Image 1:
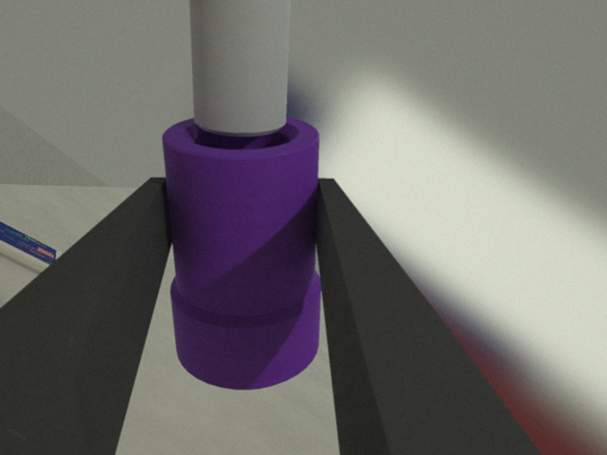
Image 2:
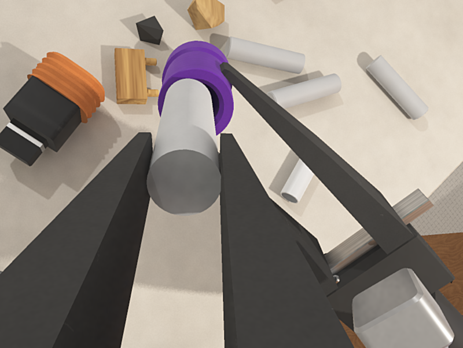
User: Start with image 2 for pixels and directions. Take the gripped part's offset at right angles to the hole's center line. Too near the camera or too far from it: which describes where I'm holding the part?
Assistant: Too near the camera.
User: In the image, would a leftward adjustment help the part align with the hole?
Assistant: No
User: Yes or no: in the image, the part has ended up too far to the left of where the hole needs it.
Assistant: Yes
